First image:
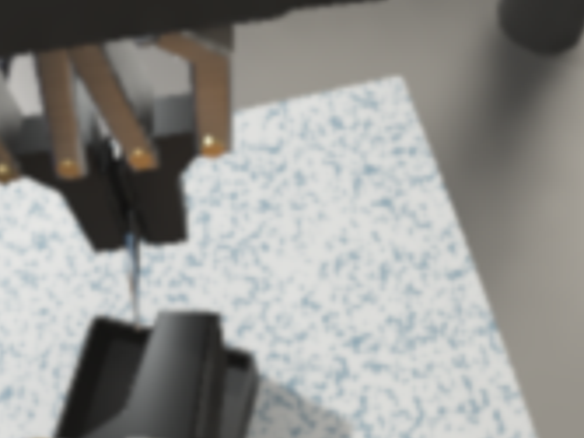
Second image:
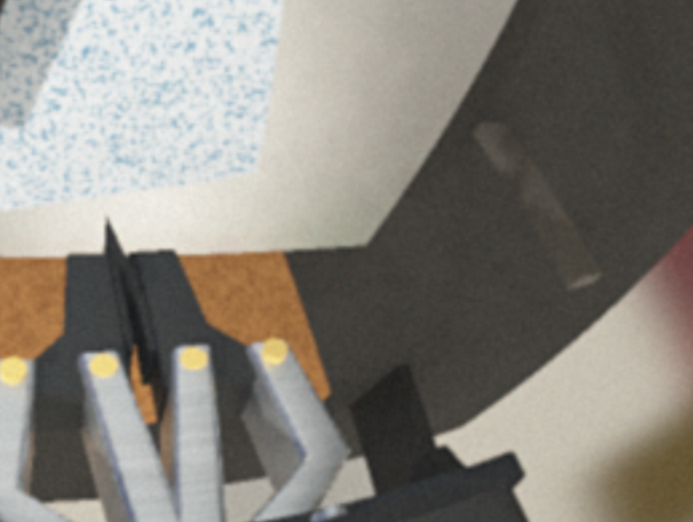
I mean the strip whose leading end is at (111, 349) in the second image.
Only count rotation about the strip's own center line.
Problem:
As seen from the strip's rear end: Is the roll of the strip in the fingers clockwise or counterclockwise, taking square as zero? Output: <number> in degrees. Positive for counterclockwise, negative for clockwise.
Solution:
9
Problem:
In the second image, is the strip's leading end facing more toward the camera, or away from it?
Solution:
Away
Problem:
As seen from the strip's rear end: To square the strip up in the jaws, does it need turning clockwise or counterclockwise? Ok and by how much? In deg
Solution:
Clockwise, 9 degrees
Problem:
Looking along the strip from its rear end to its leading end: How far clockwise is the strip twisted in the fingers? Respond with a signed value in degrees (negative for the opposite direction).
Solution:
-9
